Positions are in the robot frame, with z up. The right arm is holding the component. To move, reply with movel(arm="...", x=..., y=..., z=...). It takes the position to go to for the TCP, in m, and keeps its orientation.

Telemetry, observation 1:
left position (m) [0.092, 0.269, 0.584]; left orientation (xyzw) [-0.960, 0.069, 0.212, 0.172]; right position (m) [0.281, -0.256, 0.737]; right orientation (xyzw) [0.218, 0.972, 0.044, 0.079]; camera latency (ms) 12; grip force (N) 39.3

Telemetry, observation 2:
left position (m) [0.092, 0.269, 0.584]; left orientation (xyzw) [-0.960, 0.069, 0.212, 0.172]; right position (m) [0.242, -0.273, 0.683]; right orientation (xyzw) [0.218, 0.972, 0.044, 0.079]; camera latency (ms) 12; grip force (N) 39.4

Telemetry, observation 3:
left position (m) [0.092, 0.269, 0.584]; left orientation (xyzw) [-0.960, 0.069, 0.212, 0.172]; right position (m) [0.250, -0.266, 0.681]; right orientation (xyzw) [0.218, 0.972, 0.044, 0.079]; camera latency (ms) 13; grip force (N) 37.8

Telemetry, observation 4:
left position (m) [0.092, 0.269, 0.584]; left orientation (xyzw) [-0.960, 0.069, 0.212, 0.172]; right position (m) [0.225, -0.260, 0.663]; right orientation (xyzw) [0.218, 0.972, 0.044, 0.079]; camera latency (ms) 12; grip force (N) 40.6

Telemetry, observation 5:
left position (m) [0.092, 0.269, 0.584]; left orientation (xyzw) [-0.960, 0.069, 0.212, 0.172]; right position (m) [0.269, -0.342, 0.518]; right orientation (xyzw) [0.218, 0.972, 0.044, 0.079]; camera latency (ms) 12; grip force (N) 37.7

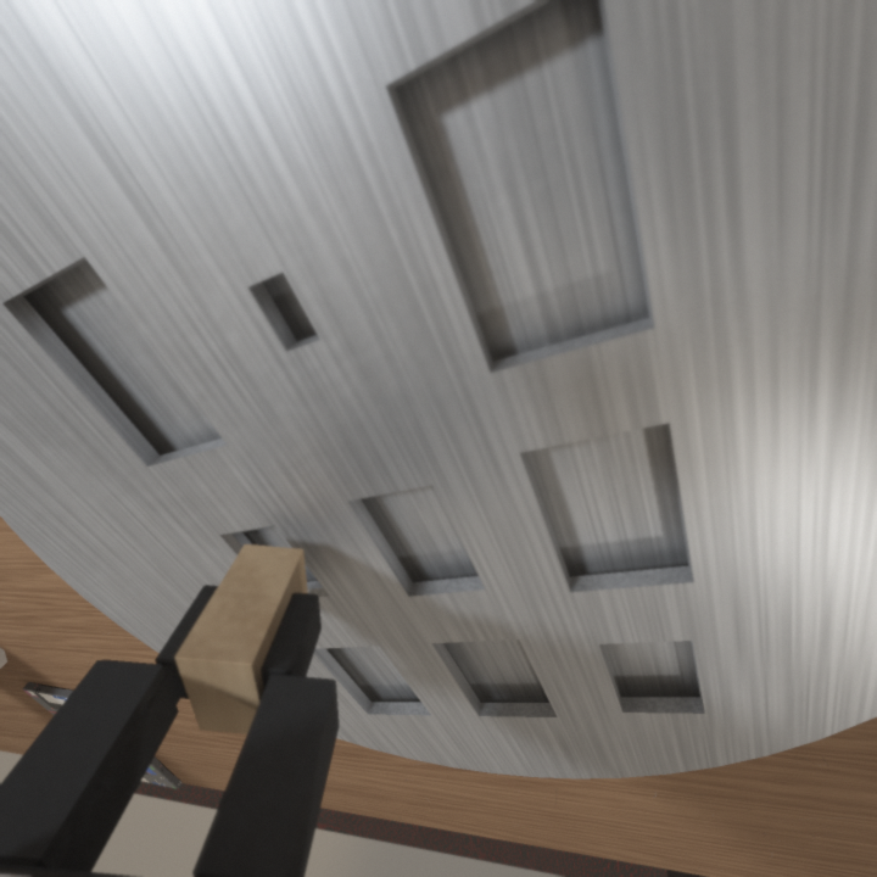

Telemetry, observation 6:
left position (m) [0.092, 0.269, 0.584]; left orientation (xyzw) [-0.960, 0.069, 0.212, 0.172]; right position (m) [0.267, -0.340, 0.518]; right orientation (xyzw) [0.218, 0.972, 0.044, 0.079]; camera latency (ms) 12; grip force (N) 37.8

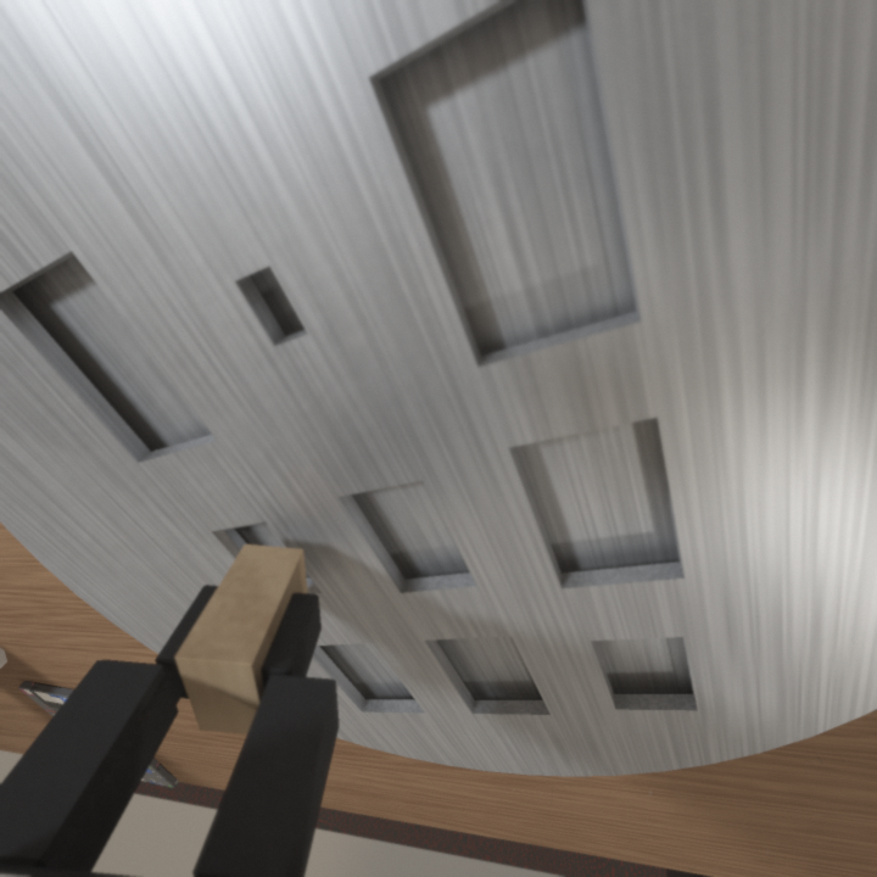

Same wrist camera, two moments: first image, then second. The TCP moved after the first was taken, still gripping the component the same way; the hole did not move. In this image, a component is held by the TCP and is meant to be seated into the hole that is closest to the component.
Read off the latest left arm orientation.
[-0.960, 0.069, 0.212, 0.172]
